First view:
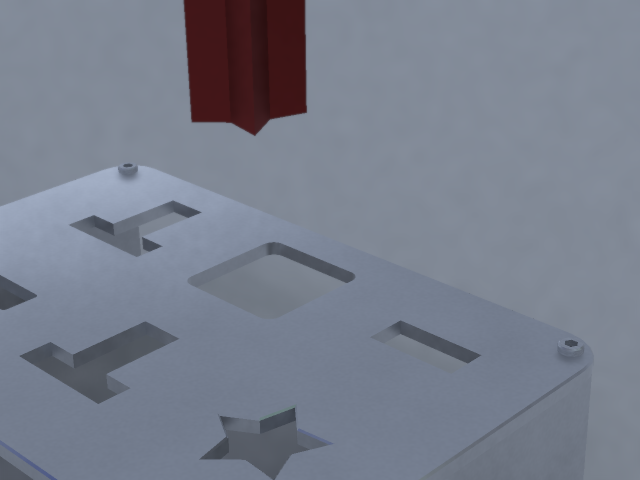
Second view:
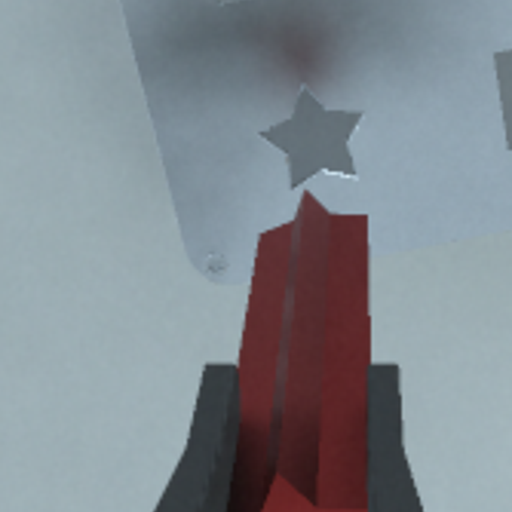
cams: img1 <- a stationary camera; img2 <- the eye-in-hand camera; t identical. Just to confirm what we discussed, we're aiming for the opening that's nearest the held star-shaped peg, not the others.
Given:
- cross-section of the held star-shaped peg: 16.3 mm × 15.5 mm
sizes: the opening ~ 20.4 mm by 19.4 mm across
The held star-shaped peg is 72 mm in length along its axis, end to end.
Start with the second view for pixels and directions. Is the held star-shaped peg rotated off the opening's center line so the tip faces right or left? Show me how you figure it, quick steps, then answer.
Tip at (317, 240)
50 mm back along its center line: (304, 423)
If it were straight, that would be at (324, 388)
The difference has a component of 20.6 px left
At about 8.98 px/mm, that's 20.6 / 8.98 = 2.3 mm
Its tail end leans asin(2.3 / 50) = 3° that way, so its tip points right
Final answer: Right
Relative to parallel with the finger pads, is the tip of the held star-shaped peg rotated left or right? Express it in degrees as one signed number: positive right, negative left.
0
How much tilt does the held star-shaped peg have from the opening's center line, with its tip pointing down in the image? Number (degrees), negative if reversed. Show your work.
Tip at (317, 240)
50 mm back along its center line: (304, 423)
If it were straight, that would be at (324, 388)
The difference has a component of 35.5 px down in the image
At about 8.04 px/mm, that's 35.5 / 8.04 = 4.4 mm
Its tail end leans asin(4.4 / 50) = 5° that way, so its tip points up in the image
Final answer: -5
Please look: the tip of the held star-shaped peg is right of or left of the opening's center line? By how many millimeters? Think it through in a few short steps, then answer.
Tip at (317, 240), opening at (315, 140)
Gap along the axis ≈ 56.4 mm
Pushed straight in, it lands at (312, 142)
Its miss has a component of 2.9 px left
Scale that way ≈ 5.27 px/mm
Offset = 2.9 / 5.27 = 0.6 mm
Final answer: Left, 0.6 mm
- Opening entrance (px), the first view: (264, 439)
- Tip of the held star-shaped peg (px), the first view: (247, 109)
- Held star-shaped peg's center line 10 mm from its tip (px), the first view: (244, 43)
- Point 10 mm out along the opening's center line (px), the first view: (261, 386)
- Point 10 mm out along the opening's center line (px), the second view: (315, 154)
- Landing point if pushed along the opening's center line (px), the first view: (262, 441)
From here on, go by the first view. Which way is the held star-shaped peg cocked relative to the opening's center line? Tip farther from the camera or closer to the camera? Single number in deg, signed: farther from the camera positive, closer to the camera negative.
6
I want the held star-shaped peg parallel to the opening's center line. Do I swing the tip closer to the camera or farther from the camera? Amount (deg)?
Closer, 6°
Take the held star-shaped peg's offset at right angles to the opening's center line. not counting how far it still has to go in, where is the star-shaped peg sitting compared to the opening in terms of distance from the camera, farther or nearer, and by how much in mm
nearer, 0.6 mm
